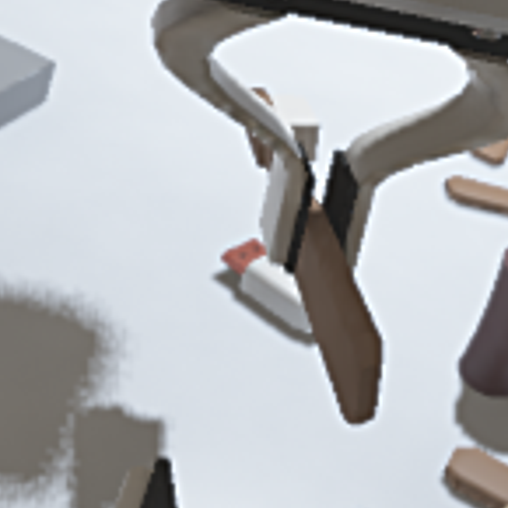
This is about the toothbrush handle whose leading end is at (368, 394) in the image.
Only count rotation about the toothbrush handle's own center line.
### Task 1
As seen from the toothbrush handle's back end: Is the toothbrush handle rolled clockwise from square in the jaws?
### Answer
Yes
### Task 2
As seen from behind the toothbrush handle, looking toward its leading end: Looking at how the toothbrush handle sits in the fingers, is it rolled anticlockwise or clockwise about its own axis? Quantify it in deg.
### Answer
Clockwise, 6.7 deg
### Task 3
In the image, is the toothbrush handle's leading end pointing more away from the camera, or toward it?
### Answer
Toward
